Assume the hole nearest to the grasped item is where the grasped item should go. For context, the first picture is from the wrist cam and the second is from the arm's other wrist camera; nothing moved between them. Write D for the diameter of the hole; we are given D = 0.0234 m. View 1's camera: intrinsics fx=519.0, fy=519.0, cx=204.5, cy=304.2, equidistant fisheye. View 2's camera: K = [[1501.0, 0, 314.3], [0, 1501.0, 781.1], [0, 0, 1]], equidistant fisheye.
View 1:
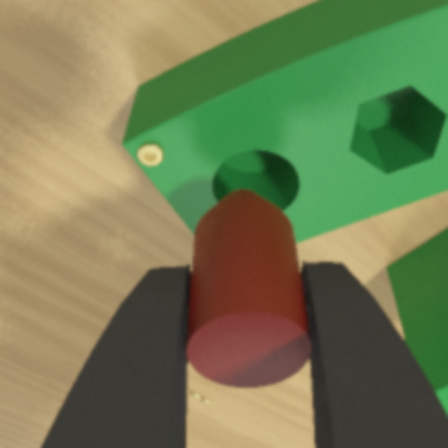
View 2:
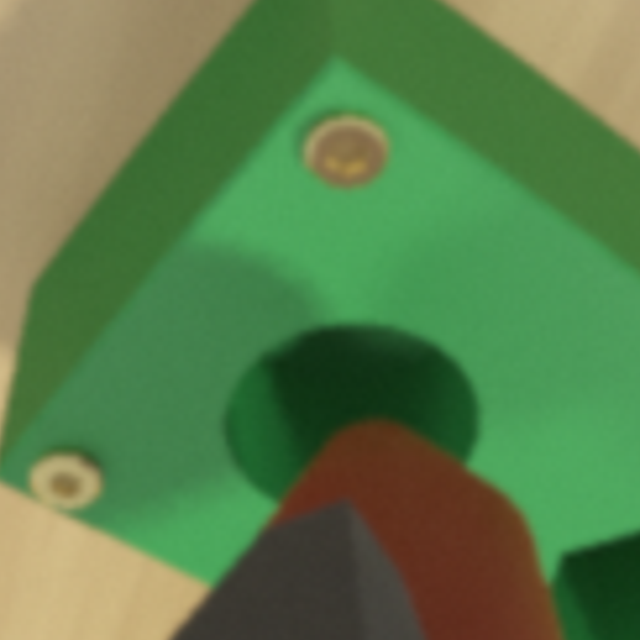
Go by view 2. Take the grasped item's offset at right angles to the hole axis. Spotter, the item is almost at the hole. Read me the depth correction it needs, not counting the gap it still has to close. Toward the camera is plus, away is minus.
-4.8 mm

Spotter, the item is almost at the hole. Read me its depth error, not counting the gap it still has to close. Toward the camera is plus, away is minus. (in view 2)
+4.8 mm

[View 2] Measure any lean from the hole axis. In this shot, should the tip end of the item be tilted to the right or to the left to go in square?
It should be tilted to the right.

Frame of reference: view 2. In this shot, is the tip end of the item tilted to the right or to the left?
It's tilted to the left.

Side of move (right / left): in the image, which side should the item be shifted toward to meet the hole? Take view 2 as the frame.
Left

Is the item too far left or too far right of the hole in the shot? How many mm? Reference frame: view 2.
Right, 1.5 mm

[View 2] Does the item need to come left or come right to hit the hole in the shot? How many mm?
Left, 1.5 mm
